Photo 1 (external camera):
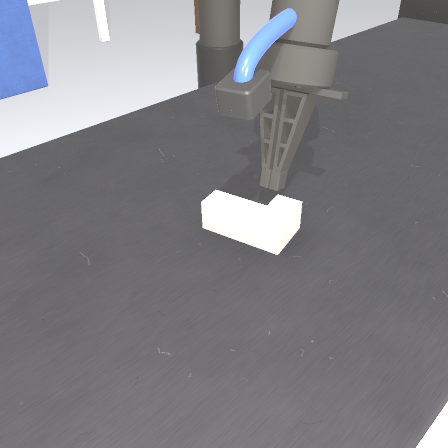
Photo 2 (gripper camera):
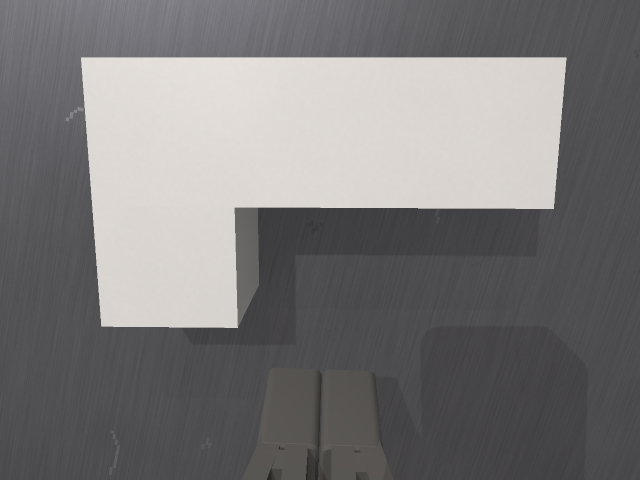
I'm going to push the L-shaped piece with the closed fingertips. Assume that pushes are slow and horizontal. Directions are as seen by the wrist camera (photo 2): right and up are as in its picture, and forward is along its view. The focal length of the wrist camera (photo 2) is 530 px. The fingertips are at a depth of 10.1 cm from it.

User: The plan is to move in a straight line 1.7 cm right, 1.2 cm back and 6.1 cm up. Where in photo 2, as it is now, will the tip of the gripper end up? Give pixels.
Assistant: (424, 62)

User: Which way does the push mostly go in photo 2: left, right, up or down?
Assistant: up

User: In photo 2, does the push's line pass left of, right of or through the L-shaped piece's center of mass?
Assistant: Right of it

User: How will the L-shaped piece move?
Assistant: It slides, and turns counterclockwise by about 40° (seen from above).

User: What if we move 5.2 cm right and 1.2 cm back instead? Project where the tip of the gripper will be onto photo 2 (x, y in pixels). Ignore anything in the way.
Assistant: (630, 426)

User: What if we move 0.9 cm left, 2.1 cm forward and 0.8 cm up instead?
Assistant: (283, 340)

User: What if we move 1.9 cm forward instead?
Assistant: (320, 378)

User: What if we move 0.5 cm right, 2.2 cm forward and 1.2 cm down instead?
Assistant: (344, 425)

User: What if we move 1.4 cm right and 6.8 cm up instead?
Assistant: (396, 50)

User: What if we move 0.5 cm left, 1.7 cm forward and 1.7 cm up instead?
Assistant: (298, 305)
